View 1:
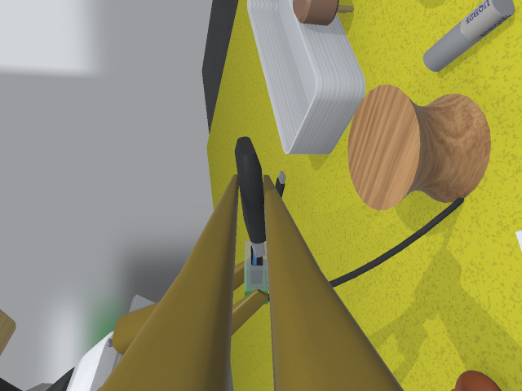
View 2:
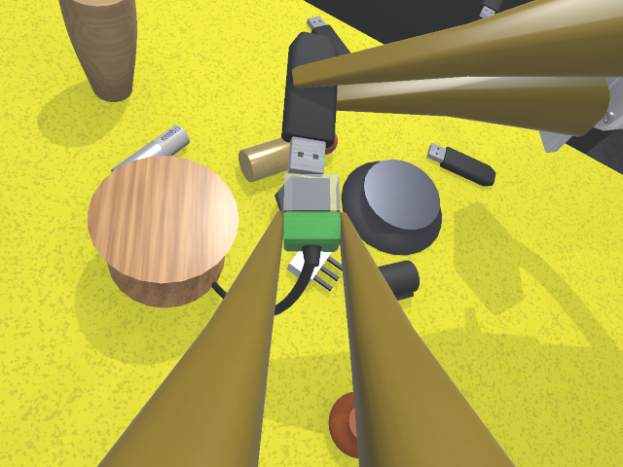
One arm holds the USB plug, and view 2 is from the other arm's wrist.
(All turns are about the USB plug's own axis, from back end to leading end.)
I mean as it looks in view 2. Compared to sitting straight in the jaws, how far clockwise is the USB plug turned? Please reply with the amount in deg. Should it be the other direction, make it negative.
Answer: 12.6
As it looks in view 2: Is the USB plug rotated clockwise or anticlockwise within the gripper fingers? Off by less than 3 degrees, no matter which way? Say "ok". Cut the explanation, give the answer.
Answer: clockwise
